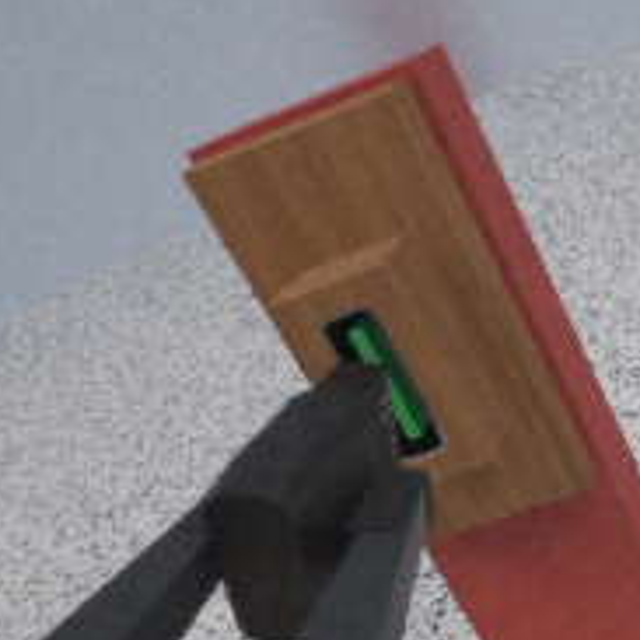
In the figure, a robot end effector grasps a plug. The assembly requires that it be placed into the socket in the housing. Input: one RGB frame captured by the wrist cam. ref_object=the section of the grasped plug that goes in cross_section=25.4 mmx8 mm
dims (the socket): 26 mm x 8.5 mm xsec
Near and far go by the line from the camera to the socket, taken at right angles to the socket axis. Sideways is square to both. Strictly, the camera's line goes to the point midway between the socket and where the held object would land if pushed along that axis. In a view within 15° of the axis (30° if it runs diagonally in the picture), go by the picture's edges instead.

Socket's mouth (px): (384, 387)
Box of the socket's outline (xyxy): [320, 308, 445, 461]
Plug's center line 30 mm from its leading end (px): (287, 546)
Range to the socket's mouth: 18.5 cm
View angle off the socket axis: 29.8°
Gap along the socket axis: 11.7 mm
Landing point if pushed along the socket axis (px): (394, 403)

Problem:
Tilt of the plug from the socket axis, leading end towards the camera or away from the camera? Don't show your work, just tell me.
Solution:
Towards

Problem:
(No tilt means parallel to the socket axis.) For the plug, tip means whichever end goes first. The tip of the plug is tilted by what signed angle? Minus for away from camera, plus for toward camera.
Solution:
+5.3°

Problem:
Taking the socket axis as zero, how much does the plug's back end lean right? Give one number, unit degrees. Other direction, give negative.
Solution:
-3.4

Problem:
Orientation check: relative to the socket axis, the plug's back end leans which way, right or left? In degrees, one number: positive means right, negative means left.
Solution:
-3.4

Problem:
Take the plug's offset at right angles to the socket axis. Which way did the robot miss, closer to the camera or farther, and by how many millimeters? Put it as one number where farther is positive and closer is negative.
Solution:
+1.7 mm

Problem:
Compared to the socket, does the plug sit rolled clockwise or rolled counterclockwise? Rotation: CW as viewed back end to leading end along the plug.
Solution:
Clockwise

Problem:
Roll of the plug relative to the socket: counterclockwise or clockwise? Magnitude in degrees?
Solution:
Clockwise, 20.1°
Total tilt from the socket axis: 6.3°
